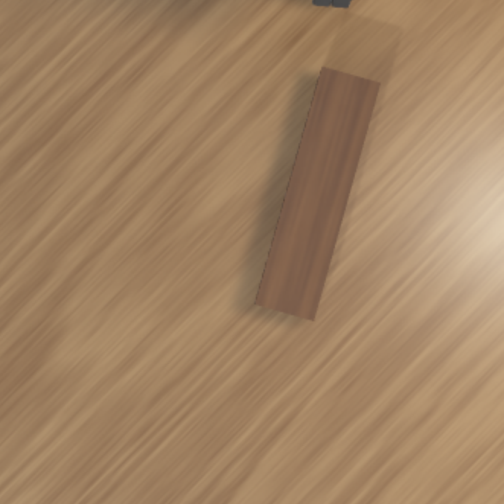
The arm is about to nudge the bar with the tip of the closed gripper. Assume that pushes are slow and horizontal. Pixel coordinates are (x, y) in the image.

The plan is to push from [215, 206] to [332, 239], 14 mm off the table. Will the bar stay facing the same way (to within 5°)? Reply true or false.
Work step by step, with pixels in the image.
In the image, it goes mostly right.
The center of mass is at [316, 194].
The push's line passes below the center of mass.
Pushing right, below the center of mass, turns it counterclockwise.
Answer: false
